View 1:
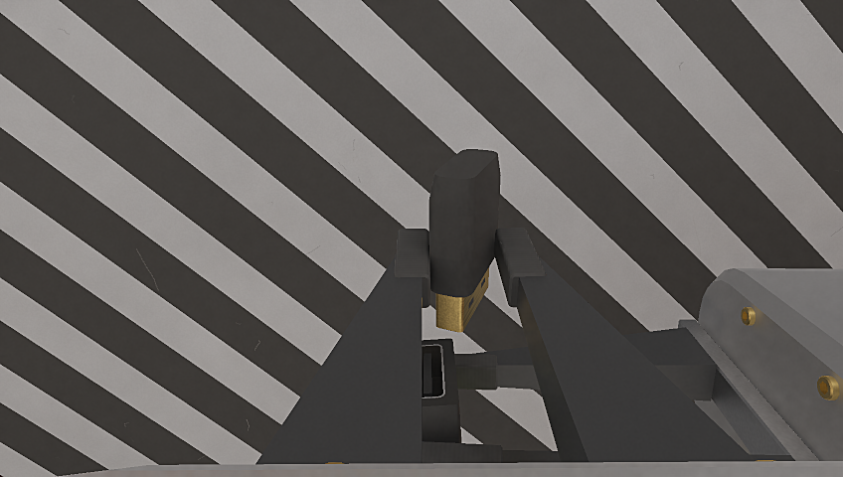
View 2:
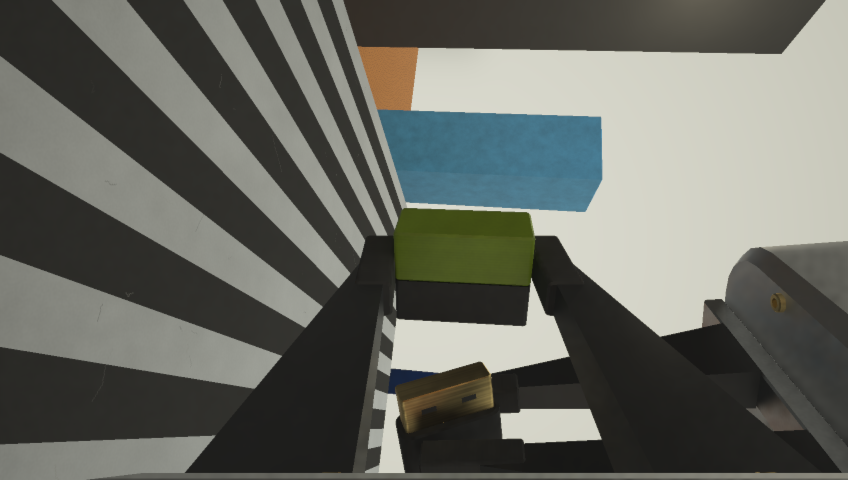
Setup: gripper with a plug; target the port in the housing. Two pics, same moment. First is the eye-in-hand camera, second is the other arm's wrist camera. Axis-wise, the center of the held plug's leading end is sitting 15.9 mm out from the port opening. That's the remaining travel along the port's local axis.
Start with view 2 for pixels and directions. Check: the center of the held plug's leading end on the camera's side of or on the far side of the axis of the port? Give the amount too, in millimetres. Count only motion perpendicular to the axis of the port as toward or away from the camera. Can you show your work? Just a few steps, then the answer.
View 2: tip at (442, 380), port at (461, 305)
View 1: tip at (463, 305), port at (427, 369)
Let g be the gap along the axis, d the offset away from view 2's camera, and s the offset to the right in view 2
s ≈ -4.4 mm
In view 2 it looks 19.2 mm out along the axis: 0.83 g - 0.56 d - 0.01 s = 19.2
In view 1 it looks 11.0 mm across the axis (right is positive): -1.0 d - 0.08 s = 11.0
Solving: g = 15.9 mm, d = -10.6 mm
Final answer: Camera's side, 10.6 mm

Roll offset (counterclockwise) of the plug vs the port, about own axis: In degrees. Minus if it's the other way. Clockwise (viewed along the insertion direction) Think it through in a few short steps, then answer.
Across its tip, its midline runs from (396, 393) to (486, 367)
Matched to the port, that would run from (396, 382) to (490, 378)
So it's rolled about 22° clockwise
Final answer: -22

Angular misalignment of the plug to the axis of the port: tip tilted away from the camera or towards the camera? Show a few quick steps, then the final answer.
Tip at (442, 380)
10 mm back along its center line: (447, 411)
If it were straight, that would be at (442, 409)
The difference has a component of 2.1 px towards the camera
At about 2.83 px/mm, that's 2.1 / 2.83 = 0.7 mm
Its back end leans asin(0.7 / 10) = 4° that way, so its tip points away from the camera
Final answer: Away

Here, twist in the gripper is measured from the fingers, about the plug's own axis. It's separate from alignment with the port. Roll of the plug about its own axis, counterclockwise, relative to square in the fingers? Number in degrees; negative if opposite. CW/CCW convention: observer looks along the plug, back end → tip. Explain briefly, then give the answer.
Across its tip, its midline runs from (396, 393) to (486, 367)
Square in the fingers, that would run from (396, 382) to (490, 378)
So it's rolled about 22° clockwise
Final answer: -22

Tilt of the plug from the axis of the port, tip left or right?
Left

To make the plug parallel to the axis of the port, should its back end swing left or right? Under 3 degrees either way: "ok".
Left
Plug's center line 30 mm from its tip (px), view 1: (466, 198)
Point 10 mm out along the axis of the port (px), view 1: (424, 335)
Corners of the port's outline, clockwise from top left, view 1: (413, 346), (440, 345), (443, 396), (411, 398)
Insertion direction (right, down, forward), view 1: [0.08, 0.95, 0.30]
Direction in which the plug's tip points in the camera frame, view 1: [0.01, 0.91, 0.42]
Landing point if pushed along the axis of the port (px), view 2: (443, 329)
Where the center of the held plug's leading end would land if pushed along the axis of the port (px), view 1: (466, 358)

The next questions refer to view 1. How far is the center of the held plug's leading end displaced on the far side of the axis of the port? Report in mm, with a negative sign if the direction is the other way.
+4.0

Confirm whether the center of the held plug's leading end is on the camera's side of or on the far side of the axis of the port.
Far side

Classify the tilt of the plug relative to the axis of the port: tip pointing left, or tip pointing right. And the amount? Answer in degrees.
Left, 4 degrees

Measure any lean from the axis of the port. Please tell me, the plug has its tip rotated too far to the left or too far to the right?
Too far to the left.

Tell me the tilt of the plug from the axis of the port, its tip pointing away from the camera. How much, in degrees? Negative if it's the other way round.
+8
